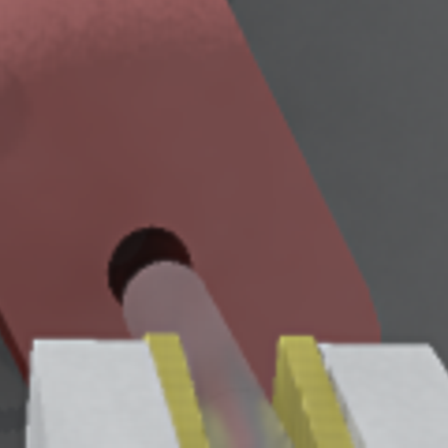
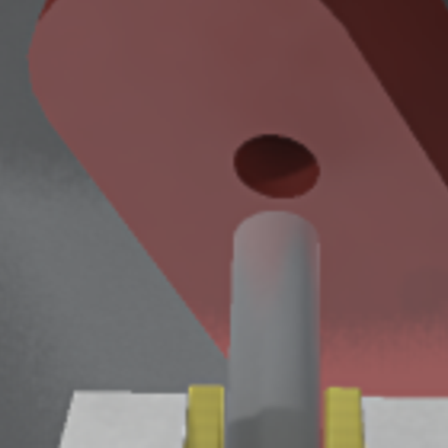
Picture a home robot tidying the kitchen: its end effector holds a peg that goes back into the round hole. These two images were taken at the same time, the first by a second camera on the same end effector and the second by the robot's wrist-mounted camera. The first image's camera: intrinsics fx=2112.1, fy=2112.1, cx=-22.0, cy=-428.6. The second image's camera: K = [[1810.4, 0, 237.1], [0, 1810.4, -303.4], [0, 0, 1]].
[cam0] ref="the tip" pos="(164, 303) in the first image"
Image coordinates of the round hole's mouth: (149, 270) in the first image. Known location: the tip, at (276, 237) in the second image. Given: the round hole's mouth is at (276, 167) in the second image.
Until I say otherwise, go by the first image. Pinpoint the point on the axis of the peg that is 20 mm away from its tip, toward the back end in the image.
(219, 414)

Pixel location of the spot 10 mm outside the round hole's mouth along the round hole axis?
(192, 316)

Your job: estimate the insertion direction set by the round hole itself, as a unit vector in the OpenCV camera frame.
[-0.22, 0.01, 0.98]

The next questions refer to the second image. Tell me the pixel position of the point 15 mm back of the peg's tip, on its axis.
(274, 414)

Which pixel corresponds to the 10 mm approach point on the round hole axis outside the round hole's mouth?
(255, 270)

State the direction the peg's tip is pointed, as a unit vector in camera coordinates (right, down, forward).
[0.03, -0.50, 0.86]

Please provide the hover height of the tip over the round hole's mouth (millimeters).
6.8 mm

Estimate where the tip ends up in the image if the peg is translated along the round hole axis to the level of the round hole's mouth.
(289, 167)

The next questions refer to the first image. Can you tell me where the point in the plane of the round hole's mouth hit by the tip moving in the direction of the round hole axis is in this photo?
(136, 272)

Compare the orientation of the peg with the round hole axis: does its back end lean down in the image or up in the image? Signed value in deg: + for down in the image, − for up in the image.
0

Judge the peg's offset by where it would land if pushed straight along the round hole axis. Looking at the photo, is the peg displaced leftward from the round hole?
Yes

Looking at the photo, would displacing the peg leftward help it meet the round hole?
No

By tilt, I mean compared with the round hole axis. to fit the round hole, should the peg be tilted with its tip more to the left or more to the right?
left
